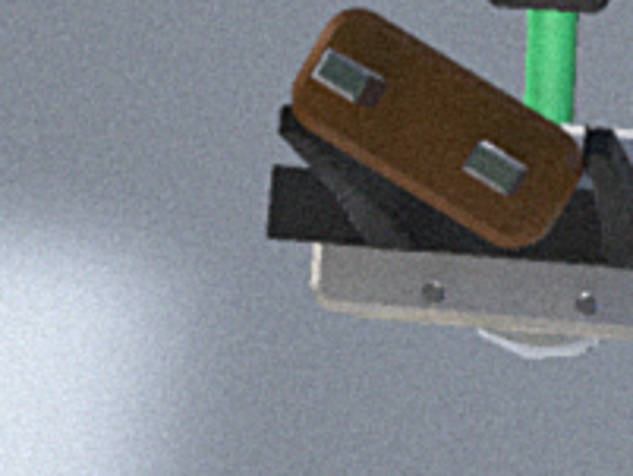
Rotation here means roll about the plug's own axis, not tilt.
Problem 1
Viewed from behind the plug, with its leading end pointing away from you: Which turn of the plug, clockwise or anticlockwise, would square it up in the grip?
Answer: Clockwise
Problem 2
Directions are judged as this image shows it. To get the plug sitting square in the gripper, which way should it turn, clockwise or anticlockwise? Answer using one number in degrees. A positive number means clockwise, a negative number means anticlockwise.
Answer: -27
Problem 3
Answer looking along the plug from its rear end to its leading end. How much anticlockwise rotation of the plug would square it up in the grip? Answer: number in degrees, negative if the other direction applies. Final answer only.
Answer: -27
